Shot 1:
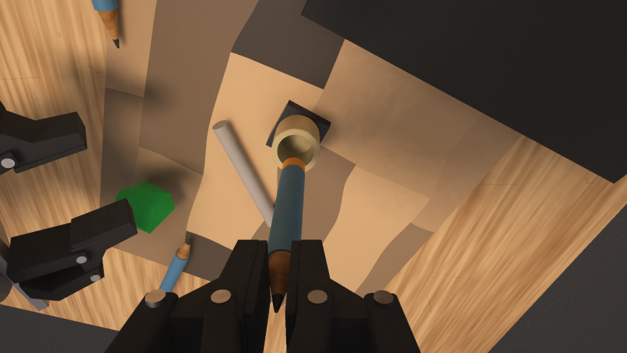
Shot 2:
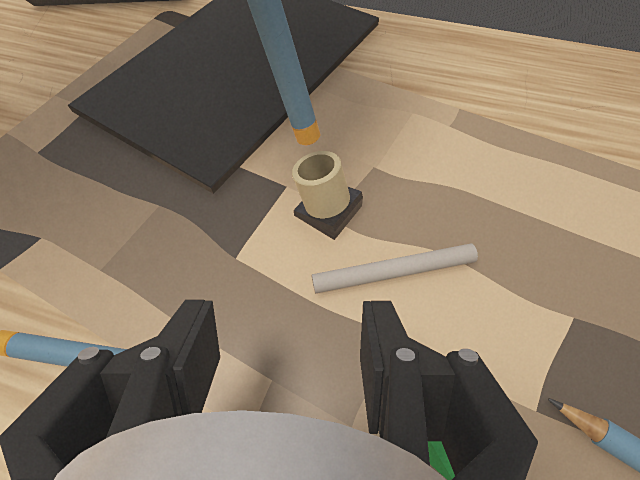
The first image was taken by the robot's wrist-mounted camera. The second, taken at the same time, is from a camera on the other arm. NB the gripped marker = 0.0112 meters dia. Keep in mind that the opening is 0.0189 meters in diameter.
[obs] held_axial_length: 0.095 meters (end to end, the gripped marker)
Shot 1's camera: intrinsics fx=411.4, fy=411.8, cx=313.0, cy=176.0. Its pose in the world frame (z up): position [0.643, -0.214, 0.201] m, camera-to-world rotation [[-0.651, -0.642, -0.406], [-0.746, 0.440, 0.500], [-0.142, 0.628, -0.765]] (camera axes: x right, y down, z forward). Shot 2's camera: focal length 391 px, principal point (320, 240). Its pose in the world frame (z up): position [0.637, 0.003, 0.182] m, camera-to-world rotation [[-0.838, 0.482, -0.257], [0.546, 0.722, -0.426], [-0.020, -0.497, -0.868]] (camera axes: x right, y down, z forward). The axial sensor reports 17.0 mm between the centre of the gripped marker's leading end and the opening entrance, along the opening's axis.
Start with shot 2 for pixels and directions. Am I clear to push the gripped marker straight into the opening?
Yes. It's lined up and straight, so slide it straight in.
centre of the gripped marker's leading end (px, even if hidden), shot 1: (293, 167)
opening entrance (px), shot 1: (295, 152)
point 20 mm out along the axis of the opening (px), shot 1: (293, 167)
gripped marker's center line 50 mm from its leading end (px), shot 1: (287, 222)
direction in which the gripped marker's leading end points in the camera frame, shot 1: [0.01, -0.43, 0.90]
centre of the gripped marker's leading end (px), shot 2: (309, 138)
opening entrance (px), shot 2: (315, 167)
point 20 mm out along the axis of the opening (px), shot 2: (304, 133)
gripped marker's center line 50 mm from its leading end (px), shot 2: (272, 27)
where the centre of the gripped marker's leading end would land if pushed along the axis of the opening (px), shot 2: (318, 166)
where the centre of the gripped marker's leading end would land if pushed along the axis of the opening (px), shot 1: (295, 154)

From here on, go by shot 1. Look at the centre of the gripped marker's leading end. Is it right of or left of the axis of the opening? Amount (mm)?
0 mm
